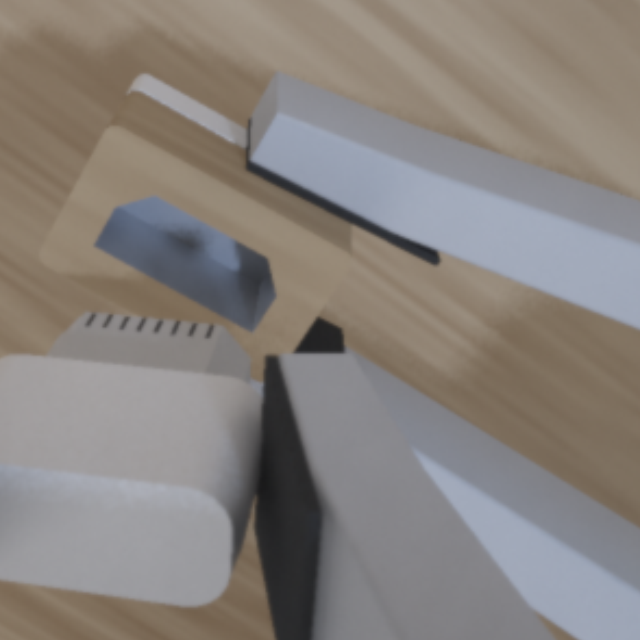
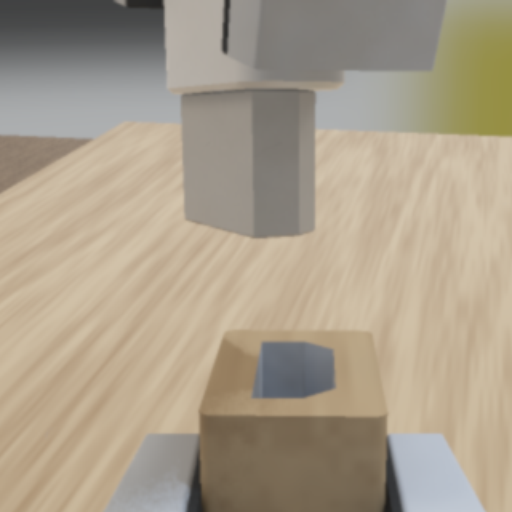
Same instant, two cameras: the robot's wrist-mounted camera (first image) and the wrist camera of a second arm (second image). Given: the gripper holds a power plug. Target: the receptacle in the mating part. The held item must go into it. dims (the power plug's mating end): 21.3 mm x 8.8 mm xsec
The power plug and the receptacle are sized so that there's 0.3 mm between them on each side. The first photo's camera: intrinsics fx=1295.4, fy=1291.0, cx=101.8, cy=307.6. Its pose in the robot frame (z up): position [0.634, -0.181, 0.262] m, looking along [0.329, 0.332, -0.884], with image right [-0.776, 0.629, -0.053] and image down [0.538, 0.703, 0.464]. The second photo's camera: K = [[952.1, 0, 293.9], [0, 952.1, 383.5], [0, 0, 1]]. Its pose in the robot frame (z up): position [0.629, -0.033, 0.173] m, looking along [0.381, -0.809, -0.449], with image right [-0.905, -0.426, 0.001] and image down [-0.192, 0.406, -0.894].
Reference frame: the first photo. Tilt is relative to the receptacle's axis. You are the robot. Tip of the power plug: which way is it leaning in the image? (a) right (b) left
a

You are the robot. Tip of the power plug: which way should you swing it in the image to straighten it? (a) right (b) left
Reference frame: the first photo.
b

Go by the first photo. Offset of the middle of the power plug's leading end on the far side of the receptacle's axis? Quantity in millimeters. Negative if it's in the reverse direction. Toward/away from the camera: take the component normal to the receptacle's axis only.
5.0

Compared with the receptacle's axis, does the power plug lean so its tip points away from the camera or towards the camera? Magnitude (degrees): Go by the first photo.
1° away

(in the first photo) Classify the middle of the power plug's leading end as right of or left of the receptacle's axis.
Left

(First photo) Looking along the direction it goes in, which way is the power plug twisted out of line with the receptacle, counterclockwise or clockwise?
It's twisted 27° counterclockwise out of line.

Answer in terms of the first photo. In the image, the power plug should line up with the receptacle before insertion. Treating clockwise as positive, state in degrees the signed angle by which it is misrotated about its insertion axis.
-27°

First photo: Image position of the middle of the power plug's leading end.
[153, 354]

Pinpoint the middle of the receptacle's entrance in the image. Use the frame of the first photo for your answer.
[192, 258]

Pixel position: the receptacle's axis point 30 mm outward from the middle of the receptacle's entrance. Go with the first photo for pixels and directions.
[159, 372]

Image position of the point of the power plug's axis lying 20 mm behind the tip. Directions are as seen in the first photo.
[112, 441]

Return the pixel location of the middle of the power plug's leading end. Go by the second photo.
[251, 227]

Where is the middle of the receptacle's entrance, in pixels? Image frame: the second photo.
[295, 367]

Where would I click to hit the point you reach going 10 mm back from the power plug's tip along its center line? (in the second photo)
[250, 137]

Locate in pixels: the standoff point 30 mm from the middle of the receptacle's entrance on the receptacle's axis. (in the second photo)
[296, 110]

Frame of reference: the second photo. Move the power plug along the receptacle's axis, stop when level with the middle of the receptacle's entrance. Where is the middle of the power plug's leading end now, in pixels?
[253, 367]

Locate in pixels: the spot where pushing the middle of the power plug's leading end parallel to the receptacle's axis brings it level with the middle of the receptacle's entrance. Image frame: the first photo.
[172, 292]

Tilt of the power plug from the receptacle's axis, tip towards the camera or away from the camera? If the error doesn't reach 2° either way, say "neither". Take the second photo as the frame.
Towards

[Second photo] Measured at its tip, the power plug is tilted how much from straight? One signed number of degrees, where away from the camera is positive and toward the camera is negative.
-4°

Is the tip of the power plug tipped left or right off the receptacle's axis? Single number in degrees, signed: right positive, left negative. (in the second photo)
0

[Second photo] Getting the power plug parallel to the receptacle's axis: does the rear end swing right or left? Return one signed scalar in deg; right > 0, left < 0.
0

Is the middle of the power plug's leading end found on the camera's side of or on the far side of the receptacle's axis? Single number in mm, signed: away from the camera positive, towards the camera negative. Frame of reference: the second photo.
0.2
